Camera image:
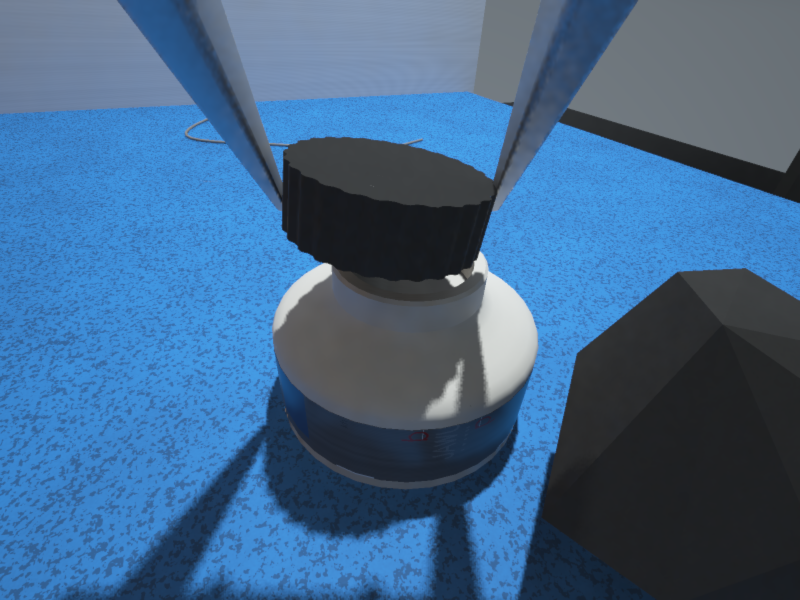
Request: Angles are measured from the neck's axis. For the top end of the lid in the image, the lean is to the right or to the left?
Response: right

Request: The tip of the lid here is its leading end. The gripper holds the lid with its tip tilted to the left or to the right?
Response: The tip is tilted to the left.

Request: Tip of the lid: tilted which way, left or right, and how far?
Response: 7° to the left

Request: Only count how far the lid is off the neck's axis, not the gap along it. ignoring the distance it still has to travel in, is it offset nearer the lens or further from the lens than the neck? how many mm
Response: nearer the lens, 6.8 mm

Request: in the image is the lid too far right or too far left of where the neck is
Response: too far left

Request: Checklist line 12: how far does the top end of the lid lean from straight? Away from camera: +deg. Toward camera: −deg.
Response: 4°

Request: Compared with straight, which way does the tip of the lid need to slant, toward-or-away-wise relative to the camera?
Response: Away from the camera

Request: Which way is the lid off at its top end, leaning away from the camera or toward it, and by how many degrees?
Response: Away from the camera, 4°
